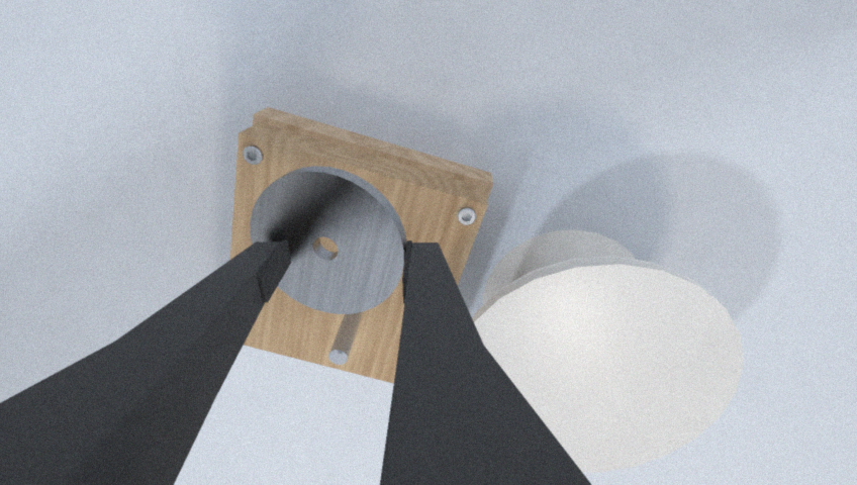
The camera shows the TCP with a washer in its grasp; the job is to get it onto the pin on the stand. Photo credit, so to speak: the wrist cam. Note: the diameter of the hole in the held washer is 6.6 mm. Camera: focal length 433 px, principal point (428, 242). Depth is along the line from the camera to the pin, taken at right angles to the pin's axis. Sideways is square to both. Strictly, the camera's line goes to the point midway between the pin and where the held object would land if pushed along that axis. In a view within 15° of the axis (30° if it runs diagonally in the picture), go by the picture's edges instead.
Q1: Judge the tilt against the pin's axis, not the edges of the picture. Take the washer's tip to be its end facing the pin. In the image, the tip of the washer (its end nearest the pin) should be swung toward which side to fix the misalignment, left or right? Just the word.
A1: left

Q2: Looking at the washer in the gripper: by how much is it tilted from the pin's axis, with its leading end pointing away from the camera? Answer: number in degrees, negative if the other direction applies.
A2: -3

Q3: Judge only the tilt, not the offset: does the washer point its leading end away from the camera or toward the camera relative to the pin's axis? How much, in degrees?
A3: toward, 3 deg

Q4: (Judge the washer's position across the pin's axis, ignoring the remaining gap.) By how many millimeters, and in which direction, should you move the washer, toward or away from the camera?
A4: 40.9 mm away from the camera

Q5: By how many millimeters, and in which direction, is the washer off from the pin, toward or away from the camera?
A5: 40.9 mm toward the camera

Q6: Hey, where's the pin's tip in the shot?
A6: (337, 358)

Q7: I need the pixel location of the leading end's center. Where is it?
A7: (331, 240)

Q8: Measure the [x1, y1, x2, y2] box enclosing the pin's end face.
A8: [329, 352, 345, 364]

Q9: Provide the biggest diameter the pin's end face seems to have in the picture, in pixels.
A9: 15 px

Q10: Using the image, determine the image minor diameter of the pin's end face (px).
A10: 11 px

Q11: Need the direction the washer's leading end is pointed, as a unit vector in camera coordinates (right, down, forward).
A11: [0.18, -0.46, 0.87]

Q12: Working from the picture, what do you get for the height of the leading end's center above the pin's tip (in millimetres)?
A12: 3.5 mm

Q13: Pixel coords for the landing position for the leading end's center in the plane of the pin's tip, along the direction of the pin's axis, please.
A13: (335, 234)
